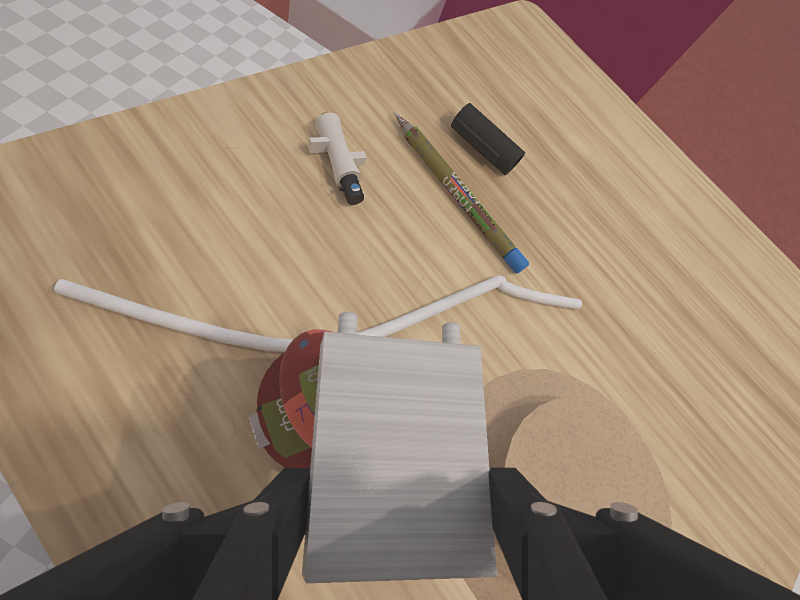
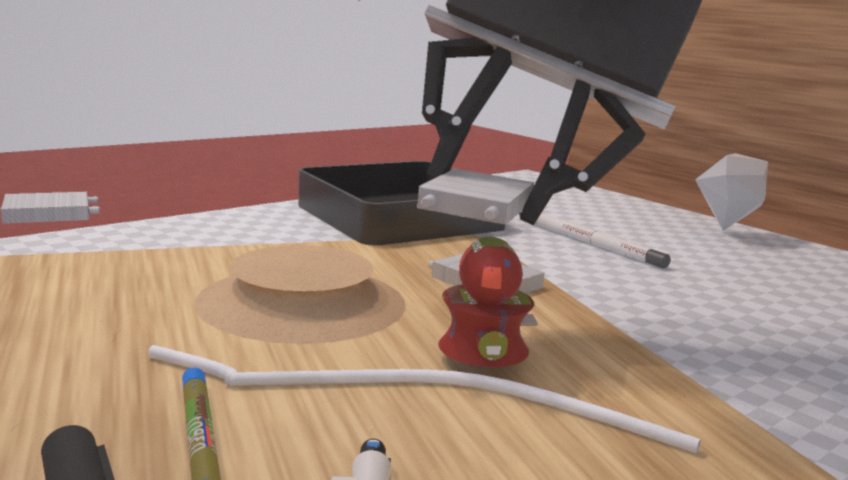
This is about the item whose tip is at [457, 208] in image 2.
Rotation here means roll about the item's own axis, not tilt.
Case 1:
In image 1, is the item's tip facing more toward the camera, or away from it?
Away

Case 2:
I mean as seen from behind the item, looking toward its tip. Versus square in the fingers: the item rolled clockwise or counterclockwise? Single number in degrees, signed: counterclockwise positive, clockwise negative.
-15

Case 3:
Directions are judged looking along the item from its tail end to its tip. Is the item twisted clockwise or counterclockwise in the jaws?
Clockwise
